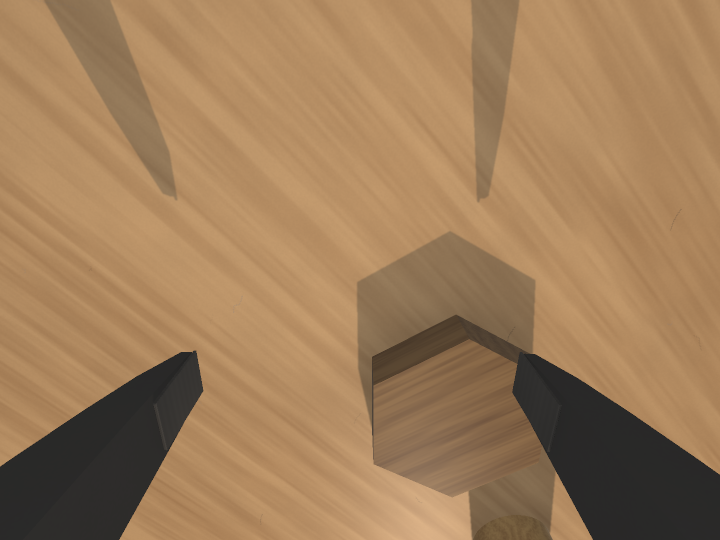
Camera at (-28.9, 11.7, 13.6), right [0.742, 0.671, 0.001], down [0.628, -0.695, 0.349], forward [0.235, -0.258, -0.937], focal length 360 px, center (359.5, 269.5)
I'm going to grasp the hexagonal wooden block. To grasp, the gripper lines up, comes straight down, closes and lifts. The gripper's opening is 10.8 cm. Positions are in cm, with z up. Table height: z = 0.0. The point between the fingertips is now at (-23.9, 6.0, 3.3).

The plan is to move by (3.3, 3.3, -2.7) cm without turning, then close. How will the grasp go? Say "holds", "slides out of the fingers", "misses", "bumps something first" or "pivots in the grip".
slides out of the fingers

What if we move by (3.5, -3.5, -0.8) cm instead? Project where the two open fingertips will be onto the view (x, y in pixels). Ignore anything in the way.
(232, 458) and (495, 459)

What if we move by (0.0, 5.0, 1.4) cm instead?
(281, 287) and (679, 289)

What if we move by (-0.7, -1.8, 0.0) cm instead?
(155, 391) and (463, 393)

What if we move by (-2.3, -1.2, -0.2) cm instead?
(126, 349) and (442, 351)

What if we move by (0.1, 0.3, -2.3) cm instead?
(230, 333) and (500, 335)

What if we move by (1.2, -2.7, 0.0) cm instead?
(188, 434) and (480, 435)
